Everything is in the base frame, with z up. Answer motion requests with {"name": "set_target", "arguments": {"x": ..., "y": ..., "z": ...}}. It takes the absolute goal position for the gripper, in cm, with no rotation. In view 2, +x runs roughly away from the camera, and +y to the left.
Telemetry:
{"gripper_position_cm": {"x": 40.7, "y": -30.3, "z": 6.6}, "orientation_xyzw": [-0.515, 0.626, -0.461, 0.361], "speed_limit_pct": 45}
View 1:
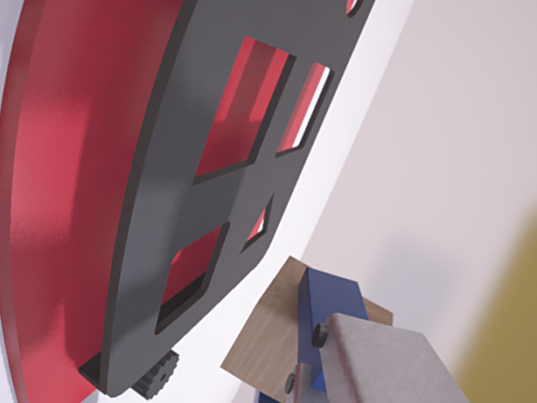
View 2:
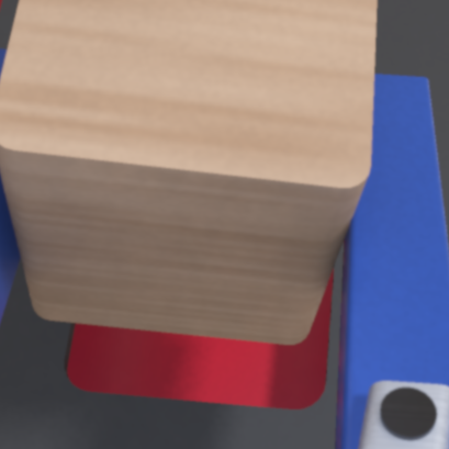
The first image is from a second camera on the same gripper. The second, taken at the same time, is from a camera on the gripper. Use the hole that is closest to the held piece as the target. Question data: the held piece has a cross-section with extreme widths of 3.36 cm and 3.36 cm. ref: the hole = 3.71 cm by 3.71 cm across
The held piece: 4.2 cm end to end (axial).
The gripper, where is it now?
{"x": 40.7, "y": -30.3, "z": 6.6}
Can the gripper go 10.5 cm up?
{"name": "set_target", "arguments": {"x": 40.7, "y": -30.3, "z": 17.1}}
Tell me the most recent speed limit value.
45%
